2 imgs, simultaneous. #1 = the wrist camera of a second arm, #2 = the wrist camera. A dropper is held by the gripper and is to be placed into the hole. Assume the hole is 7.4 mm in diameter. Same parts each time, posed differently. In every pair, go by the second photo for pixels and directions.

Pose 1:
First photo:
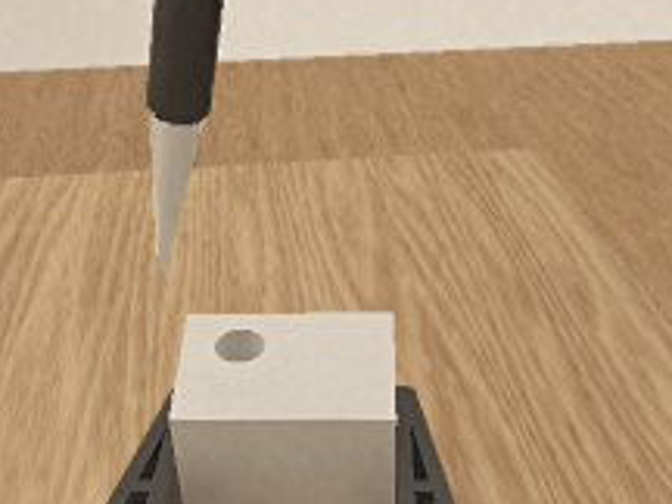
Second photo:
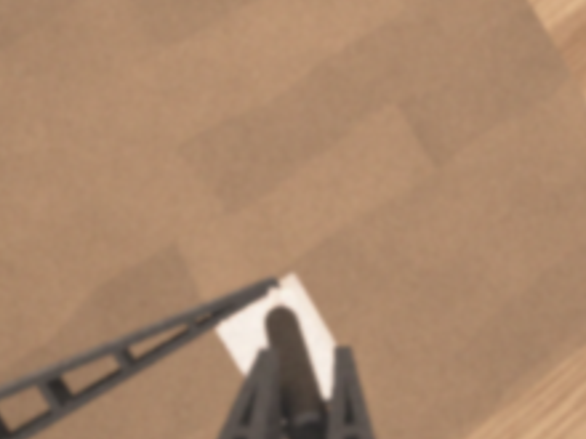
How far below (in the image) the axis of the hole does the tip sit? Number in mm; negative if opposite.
-11.2

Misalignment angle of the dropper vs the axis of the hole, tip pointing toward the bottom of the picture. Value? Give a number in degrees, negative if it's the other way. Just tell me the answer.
-9
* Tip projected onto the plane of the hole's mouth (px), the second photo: [274, 286]
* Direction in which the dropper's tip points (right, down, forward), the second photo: [-0.16, -0.33, 0.93]

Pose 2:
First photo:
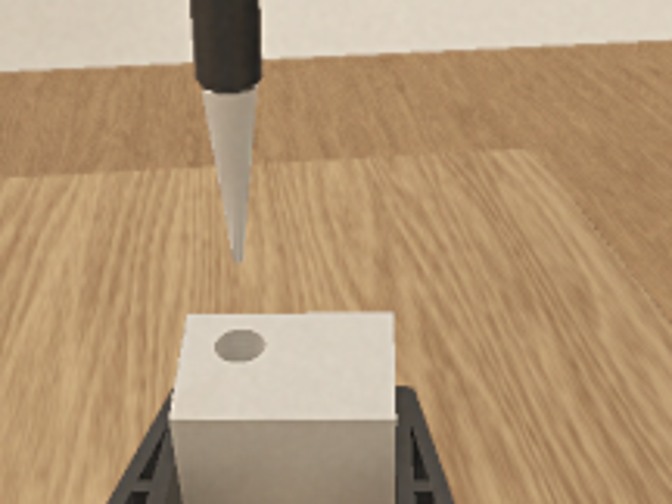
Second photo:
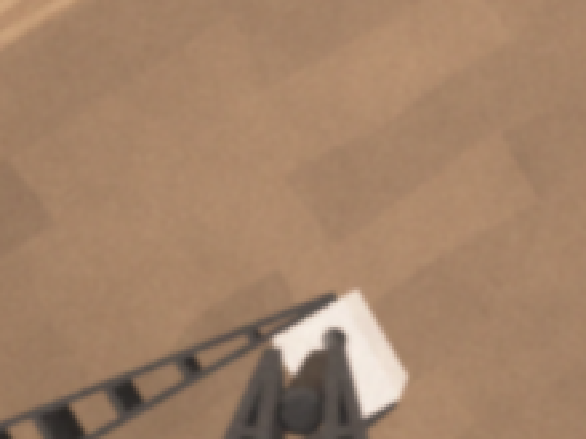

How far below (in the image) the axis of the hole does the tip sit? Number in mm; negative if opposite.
+1.4

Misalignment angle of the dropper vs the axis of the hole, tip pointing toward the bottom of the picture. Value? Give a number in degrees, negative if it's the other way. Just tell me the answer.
+1
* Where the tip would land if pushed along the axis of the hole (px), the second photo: [333, 345]
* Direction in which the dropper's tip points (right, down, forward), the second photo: [0.00, -0.11, 0.99]

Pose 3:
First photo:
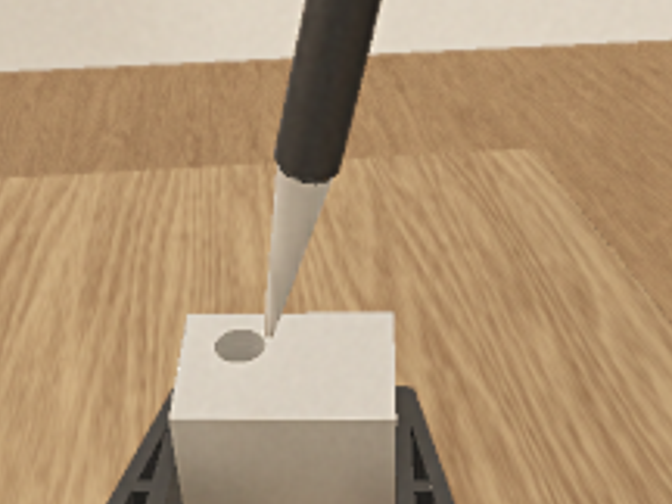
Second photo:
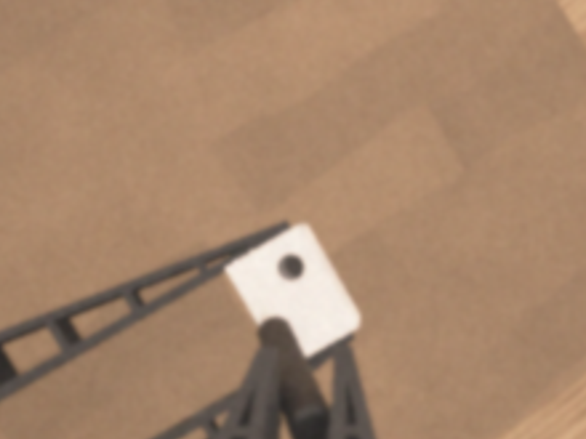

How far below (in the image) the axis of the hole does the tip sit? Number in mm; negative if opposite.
+9.5

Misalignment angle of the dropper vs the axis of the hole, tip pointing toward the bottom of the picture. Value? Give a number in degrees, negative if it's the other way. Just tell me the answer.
-9
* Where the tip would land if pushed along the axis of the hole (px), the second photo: [269, 303]
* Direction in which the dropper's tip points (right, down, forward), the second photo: [-0.18, -0.27, 0.94]
